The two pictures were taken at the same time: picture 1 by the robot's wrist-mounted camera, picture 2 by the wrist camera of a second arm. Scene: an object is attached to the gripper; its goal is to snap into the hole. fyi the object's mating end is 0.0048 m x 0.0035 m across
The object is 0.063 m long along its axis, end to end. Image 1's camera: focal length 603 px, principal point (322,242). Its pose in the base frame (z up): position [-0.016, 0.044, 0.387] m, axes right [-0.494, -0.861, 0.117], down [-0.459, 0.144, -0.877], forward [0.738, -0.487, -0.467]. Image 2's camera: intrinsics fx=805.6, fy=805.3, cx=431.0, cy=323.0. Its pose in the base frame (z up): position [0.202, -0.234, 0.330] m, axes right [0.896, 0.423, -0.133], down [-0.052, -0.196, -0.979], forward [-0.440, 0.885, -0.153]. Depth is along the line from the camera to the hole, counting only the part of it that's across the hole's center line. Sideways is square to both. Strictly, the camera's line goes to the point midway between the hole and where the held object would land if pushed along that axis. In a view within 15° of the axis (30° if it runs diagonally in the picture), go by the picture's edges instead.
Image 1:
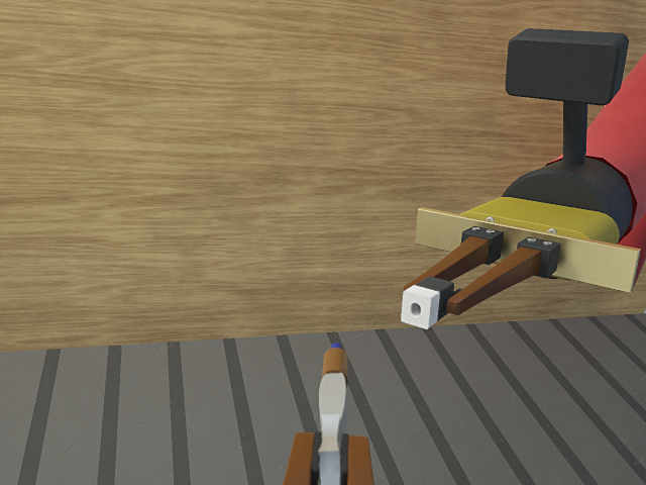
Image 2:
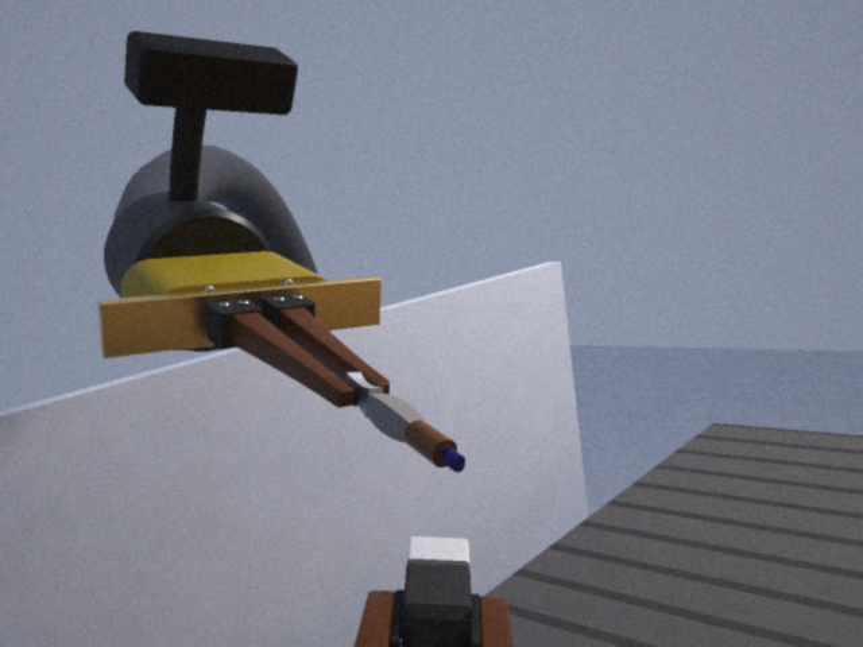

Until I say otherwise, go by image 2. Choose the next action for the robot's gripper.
Tilt the object's tail end 33 deg to the right and 3 deg away from the viewer, pivoting on its tip. Twist it 7 deg clockwise, as seen from its tail end. Move the object 5.3 mm to the left. Then guide it straight in.
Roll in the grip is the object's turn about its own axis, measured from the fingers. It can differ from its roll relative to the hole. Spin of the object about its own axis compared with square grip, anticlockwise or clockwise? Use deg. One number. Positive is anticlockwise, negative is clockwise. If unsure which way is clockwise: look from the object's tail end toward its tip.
7
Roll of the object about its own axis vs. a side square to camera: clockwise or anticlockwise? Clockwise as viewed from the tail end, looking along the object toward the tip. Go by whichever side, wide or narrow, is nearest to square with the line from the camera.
clockwise
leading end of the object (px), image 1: (336,348)
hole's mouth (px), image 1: (415,310)
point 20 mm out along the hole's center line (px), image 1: (390,326)
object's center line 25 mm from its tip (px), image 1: (334,386)
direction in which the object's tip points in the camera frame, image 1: [0.05, -0.28, 0.96]
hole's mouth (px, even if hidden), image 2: (437,566)
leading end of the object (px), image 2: (459,464)
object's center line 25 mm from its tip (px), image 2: (411,429)
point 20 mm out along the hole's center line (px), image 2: (438,517)
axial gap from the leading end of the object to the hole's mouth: 47.9 mm
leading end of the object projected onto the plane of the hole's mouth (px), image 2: (463,567)
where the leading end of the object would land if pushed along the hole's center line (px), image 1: (403,306)
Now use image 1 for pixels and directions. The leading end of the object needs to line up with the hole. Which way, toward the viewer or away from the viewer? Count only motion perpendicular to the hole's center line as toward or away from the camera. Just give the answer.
toward
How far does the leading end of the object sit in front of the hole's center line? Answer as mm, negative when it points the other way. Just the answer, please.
-3.7
